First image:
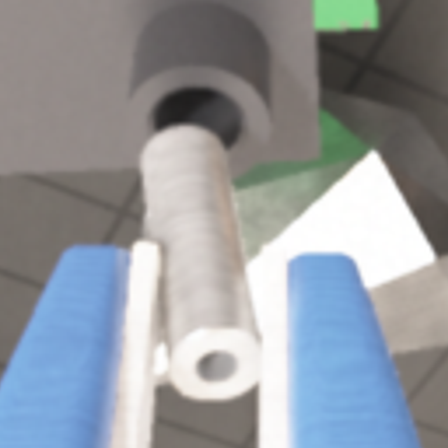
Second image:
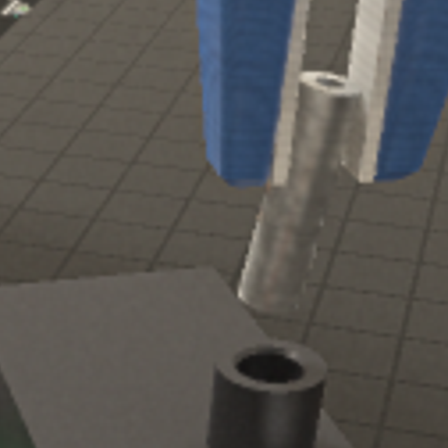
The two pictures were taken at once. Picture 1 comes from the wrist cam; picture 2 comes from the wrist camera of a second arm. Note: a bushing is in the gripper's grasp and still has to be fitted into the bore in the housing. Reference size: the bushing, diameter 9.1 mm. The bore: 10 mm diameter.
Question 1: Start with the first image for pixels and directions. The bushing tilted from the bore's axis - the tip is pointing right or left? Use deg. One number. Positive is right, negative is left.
-8.4
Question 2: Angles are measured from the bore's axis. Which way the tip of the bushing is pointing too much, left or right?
It points too much to the left.
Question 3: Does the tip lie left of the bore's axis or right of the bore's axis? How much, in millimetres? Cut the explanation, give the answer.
left, 1.2 mm
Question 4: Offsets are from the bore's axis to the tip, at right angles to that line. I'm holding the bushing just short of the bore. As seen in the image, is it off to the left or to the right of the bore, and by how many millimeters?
To the left, 1.2 mm
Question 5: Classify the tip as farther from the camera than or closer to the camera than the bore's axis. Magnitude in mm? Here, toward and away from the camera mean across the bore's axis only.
closer, 2.1 mm
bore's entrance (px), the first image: [197, 127]
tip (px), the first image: [183, 161]
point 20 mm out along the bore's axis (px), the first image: [189, 240]
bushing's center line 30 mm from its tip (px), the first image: [215, 357]
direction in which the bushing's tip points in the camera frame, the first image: [-0.14, -0.66, 0.74]
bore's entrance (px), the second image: [271, 364]
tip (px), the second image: [268, 299]
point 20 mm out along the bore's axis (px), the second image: [288, 236]
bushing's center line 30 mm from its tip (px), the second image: [327, 92]
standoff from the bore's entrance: 9.4 mm
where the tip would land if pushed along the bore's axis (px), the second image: [260, 357]
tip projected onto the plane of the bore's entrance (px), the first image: [188, 111]
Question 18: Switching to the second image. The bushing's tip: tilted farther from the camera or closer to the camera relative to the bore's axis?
closer
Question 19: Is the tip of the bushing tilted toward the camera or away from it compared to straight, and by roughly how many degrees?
Toward the camera, 2.6°
